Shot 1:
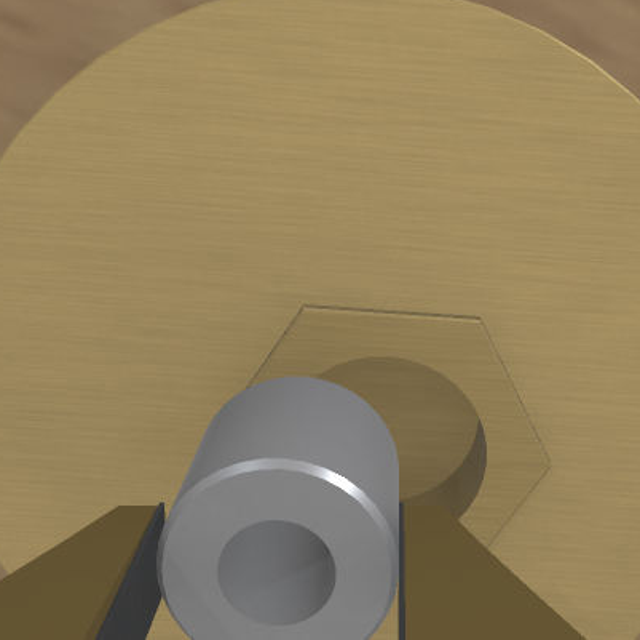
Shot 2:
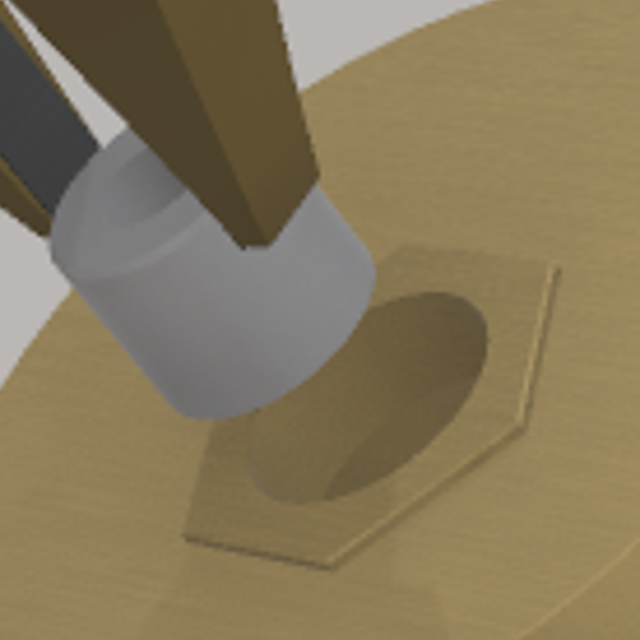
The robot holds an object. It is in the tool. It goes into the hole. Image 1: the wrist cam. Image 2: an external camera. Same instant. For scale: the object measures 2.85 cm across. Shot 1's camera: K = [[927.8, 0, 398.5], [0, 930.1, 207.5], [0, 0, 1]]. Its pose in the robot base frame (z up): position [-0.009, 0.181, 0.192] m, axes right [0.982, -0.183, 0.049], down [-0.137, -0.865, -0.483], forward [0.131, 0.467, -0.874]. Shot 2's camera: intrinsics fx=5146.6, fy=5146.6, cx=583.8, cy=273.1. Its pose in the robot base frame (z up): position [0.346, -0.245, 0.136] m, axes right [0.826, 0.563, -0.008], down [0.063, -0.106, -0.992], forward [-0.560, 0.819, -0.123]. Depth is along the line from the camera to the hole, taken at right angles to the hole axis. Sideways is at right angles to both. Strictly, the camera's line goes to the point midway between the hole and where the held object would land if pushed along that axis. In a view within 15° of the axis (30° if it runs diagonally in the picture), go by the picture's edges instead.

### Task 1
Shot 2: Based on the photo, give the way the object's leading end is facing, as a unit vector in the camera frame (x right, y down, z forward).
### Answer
[0.50, 0.68, 0.54]

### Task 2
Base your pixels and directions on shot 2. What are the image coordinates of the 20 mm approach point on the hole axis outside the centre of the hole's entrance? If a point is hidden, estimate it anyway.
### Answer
[271, 276]

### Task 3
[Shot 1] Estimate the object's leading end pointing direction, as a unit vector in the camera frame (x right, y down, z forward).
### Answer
[0.00, -0.23, 0.97]

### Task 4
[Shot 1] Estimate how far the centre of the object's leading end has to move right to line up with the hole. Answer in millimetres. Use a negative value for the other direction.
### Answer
11.8

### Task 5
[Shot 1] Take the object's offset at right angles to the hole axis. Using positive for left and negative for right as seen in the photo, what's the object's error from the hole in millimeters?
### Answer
+11.8 mm

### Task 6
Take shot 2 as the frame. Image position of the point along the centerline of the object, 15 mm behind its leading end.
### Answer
[196, 236]

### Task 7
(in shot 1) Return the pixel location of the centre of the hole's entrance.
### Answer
[381, 455]

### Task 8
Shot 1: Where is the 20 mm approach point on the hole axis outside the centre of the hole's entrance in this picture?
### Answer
[378, 530]

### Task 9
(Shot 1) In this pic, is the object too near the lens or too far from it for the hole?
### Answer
Too near

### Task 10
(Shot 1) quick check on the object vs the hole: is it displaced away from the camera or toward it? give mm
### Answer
toward the camera, 0.8 mm

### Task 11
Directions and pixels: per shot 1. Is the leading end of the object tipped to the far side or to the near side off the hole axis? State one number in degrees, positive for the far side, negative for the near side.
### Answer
0.0

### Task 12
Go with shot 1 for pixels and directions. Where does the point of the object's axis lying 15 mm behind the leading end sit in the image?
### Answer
[286, 529]

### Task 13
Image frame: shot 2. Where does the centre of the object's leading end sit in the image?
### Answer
[267, 326]

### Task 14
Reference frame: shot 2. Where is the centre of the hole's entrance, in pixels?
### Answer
[366, 396]

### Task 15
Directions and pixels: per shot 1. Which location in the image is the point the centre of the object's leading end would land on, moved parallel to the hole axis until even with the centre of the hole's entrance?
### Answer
[304, 441]

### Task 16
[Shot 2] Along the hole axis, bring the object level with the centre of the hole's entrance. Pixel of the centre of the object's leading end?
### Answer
[308, 376]

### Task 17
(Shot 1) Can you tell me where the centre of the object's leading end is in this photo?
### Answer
[298, 470]

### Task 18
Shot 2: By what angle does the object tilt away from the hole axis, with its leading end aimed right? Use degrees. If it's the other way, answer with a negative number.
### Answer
0.0
